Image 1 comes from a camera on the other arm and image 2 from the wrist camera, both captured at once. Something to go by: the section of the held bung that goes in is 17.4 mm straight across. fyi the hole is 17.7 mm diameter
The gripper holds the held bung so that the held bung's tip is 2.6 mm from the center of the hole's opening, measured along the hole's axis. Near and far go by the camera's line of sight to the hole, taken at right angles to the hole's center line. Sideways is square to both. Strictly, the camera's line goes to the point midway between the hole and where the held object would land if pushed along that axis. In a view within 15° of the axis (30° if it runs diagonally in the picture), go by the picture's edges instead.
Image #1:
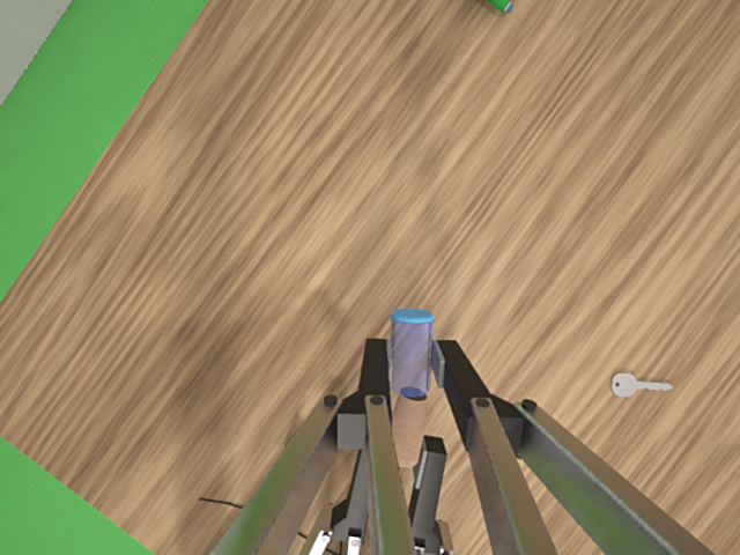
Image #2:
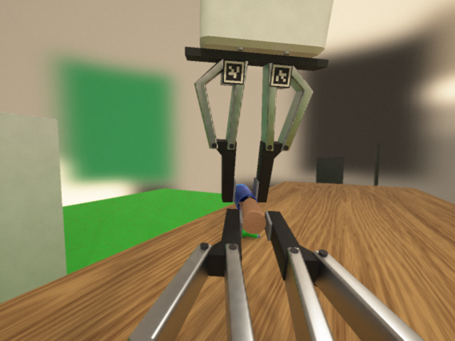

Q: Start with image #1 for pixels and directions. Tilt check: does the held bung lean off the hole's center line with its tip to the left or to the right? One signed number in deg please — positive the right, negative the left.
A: 9

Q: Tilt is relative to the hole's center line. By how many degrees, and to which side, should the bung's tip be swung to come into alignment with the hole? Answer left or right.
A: 9 degrees, left

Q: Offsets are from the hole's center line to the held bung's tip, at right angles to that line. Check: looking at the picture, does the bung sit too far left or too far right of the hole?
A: Too far right

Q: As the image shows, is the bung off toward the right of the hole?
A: Yes
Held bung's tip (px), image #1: (413, 393)
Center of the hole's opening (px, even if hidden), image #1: (409, 387)
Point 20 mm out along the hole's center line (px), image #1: (408, 425)
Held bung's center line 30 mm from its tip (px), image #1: (402, 447)
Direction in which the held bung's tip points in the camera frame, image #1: [0.16, -0.97, -0.19]
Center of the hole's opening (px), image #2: (247, 205)
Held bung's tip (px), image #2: (250, 205)
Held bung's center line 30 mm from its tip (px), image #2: (253, 220)
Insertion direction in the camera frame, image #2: [-0.12, -0.22, 0.97]
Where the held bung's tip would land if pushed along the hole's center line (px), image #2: (249, 204)
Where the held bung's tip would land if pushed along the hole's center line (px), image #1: (413, 388)
